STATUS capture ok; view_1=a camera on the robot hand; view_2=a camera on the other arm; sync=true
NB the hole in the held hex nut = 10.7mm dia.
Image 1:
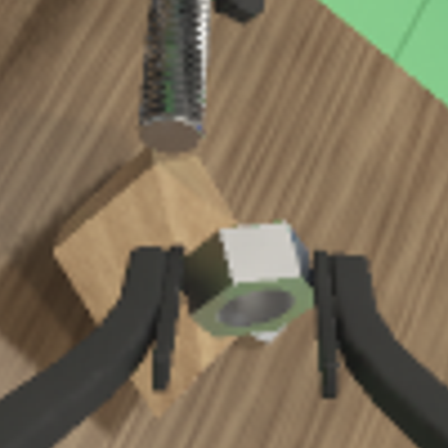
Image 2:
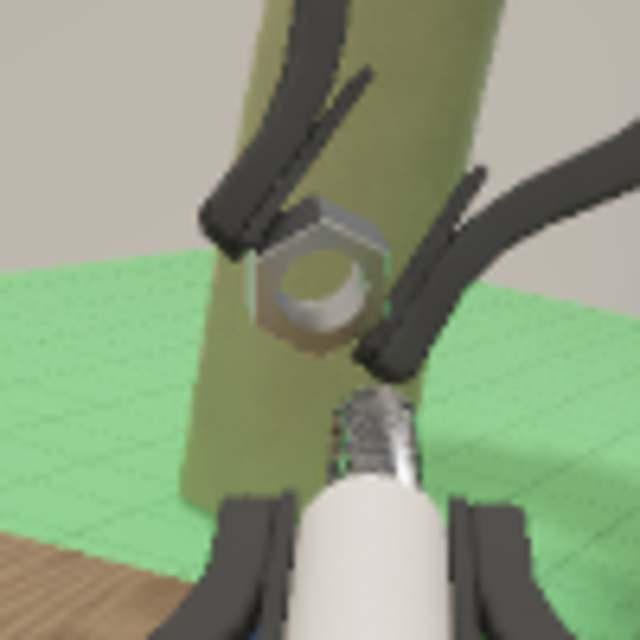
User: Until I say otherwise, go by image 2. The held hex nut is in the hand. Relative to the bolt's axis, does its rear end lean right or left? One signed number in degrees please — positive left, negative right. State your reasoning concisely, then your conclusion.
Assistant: Leading end at x=322, y=291
10 mm back along its center line: x=309, y=257
If it were straight, that would be at x=325, y=269
The difference has a component of 16.7 px left
At about 8.05 px/mm, that's 16.7 / 8.05 = 2.1 mm
Its rear end leans asin(2.1 / 10) = 12° that way, so its leading end points right
Answer: 12

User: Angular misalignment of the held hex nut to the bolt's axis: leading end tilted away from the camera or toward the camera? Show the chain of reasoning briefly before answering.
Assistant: Leading end at x=322, y=291
10 mm back along its center line: x=309, y=257
If it were straight, that would be at x=325, y=269
The difference has a component of 10.5 px toward the camera
At about 7.74 px/mm, that's 10.5 / 7.74 = 1.4 mm
Its rear end leans asin(1.4 / 10) = 8° that way, so its leading end points away from the camera
Answer: away

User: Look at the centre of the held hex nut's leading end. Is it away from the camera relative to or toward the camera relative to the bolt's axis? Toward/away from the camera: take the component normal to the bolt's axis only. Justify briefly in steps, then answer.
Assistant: Image 2: leading end at x=322, y=291, bolt at x=375, y=426
Image 1: leading end at x=242, y=253, bolt at x=170, y=137
Let g be the gap along the axis, d the offset away from image 2's camera, and s the offset to the right in image 2
s ≈ -7.3 mm
In image 2 it looks 16.0 mm out along the axis: 0.34 g - 0.94 d - 0.05 s = 16.0
In image 1 it looks 15.2 mm out along the axis: 0.83 g + 0.47 d - 0.3 s = 15.2
Solving: g = 20.8 mm, d = -9.1 mm
Answer: toward

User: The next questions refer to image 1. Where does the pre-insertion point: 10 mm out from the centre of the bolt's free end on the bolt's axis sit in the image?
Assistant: x=166, y=195

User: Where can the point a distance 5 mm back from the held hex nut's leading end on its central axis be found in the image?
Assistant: x=250, y=285

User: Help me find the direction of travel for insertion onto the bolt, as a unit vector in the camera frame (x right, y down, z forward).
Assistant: [0.05, -0.88, 0.47]

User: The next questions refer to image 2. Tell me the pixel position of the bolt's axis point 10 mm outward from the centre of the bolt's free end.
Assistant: x=376, y=397

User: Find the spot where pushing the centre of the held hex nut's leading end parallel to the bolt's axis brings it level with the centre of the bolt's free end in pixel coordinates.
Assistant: x=315, y=343

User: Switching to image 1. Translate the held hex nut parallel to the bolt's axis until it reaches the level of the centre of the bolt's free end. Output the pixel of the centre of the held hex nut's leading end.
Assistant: x=247, y=128

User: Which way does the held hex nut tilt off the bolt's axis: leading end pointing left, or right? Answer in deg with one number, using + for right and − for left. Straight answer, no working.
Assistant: -14

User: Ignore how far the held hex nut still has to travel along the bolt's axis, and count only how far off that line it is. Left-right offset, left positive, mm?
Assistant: -11.2 mm

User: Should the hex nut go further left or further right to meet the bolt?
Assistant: left
